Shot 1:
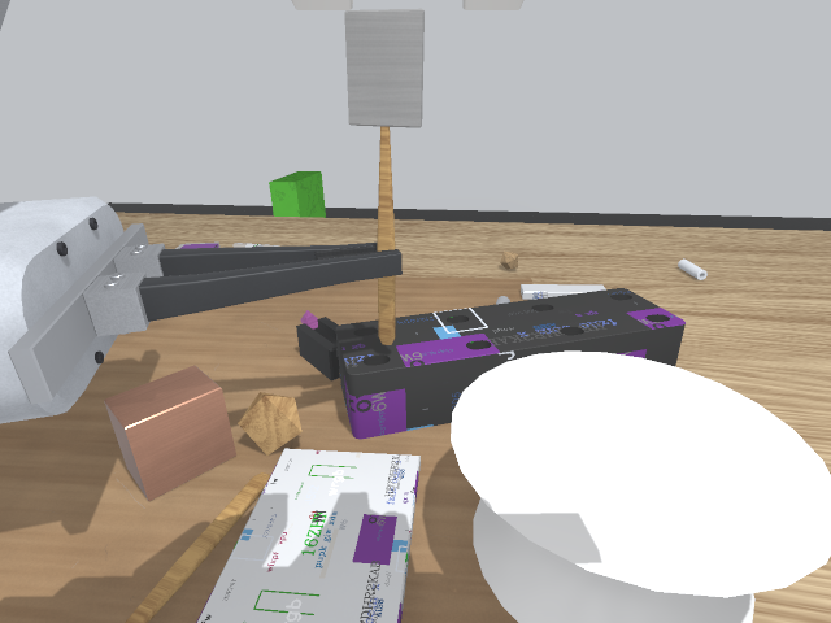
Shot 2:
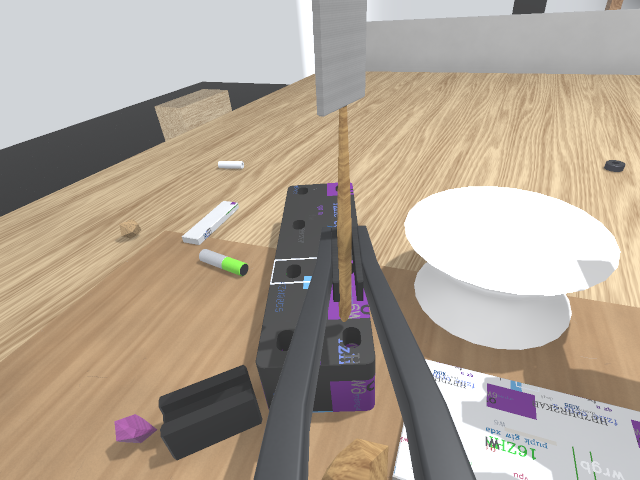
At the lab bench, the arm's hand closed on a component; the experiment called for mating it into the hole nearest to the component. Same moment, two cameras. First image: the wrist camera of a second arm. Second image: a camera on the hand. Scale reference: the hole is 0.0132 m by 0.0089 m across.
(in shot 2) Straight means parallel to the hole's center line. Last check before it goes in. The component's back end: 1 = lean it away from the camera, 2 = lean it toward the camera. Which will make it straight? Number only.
2
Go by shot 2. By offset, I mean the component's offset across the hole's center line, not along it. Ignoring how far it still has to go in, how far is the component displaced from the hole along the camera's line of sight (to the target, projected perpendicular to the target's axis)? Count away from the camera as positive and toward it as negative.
+6 mm
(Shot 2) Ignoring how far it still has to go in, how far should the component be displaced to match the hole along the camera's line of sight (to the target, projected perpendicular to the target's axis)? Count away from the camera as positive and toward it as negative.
-6 mm
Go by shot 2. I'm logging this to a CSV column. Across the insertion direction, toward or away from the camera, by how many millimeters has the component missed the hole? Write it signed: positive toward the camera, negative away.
-6
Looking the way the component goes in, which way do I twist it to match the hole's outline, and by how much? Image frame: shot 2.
Counterclockwise, 30°
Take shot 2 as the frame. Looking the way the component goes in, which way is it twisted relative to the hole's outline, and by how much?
Clockwise, 30°
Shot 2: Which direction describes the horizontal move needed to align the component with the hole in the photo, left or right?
Right
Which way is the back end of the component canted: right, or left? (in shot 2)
It's canted right.
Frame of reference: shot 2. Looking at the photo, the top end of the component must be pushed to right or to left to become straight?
left
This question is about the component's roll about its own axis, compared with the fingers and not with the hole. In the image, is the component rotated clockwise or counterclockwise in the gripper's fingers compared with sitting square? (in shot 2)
clockwise
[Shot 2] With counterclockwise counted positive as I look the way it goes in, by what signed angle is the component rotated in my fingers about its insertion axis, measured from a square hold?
-30°
